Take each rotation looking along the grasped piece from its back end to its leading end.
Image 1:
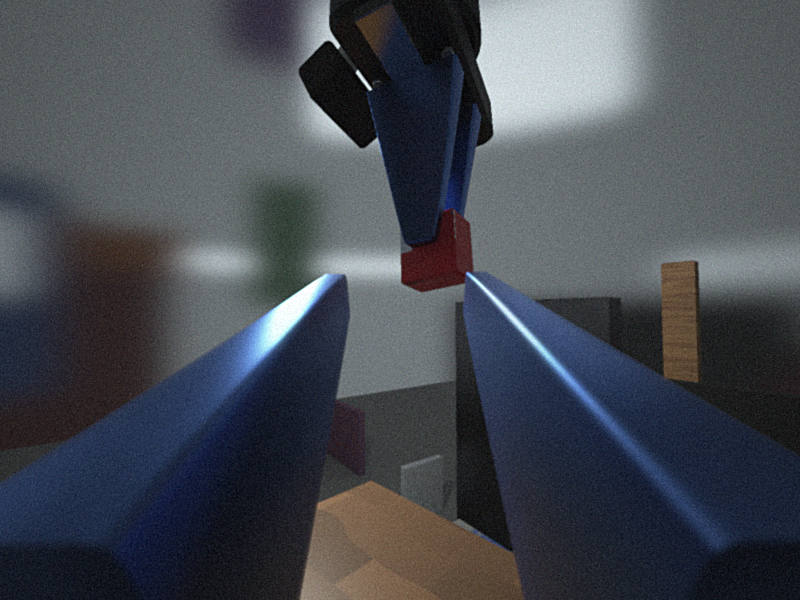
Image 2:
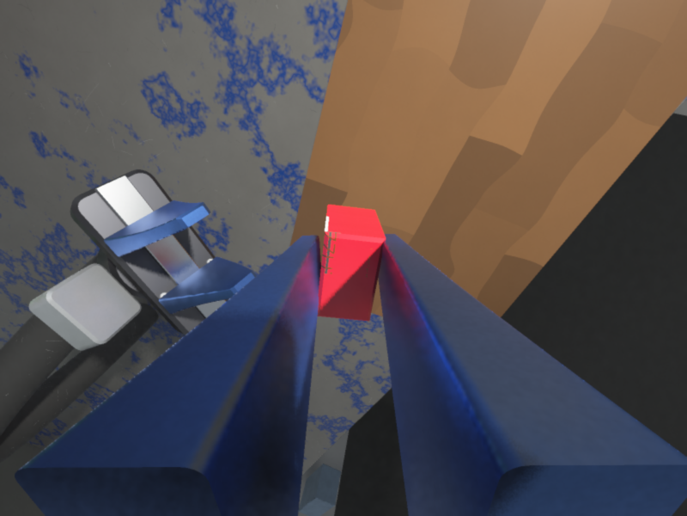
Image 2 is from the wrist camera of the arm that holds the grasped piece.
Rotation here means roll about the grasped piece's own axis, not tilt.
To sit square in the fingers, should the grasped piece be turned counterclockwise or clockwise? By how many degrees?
8.4° counterclockwise
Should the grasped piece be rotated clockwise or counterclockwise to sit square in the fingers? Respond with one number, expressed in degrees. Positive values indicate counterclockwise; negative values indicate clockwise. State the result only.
+8.4
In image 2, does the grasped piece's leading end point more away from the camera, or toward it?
Away
